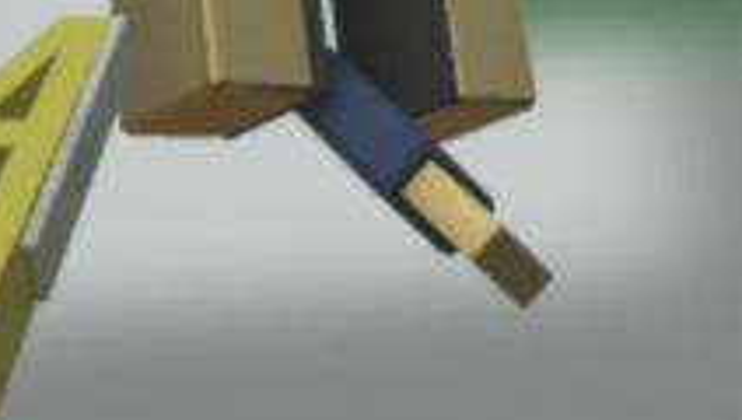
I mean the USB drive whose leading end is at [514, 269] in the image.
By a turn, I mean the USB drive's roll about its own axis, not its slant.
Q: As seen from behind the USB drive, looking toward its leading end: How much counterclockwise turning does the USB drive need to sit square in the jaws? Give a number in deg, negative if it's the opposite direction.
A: -31
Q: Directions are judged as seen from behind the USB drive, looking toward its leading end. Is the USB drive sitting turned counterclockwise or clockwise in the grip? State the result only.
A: counterclockwise
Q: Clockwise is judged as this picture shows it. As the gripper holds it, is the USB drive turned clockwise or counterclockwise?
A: clockwise
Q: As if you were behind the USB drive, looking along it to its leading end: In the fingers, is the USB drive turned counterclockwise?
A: yes
